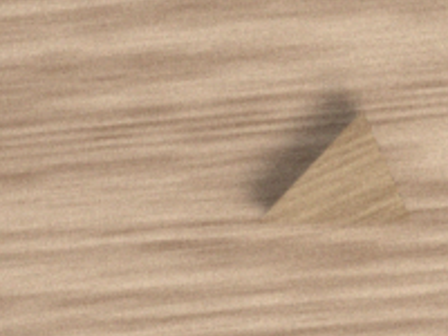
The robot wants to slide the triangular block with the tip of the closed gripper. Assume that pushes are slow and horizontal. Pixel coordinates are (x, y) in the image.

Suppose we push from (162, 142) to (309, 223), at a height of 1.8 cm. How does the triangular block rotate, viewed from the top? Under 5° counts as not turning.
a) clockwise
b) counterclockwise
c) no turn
b
